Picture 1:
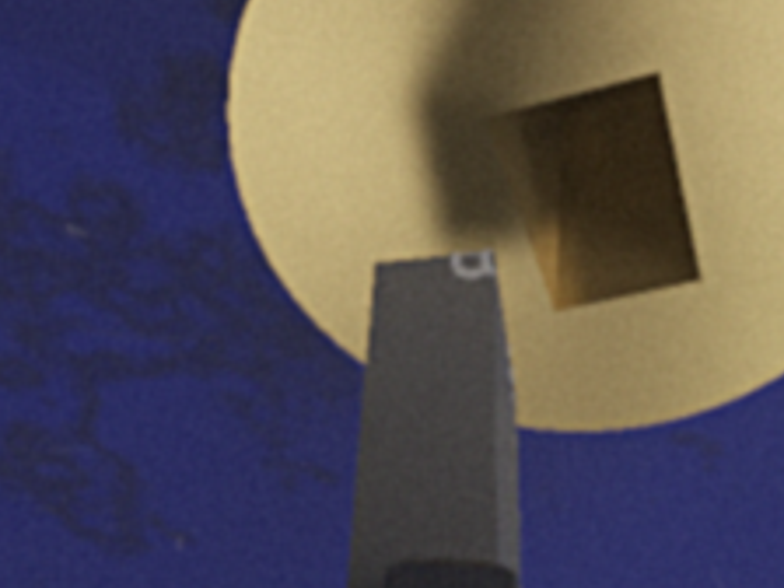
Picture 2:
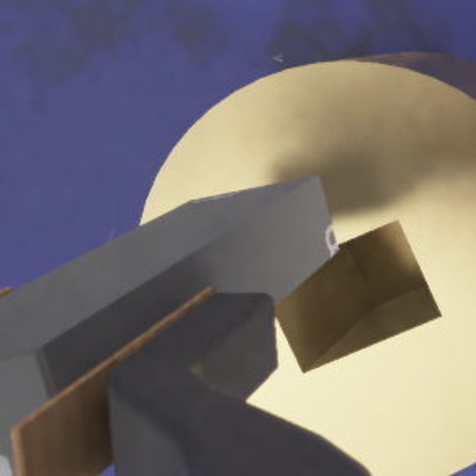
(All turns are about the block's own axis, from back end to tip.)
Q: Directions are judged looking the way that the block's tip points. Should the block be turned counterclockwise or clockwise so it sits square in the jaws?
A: clockwise

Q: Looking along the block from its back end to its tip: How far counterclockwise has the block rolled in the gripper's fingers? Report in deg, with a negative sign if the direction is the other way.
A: +11

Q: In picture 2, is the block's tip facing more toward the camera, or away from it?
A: away

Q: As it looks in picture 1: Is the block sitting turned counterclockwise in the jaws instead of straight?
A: yes
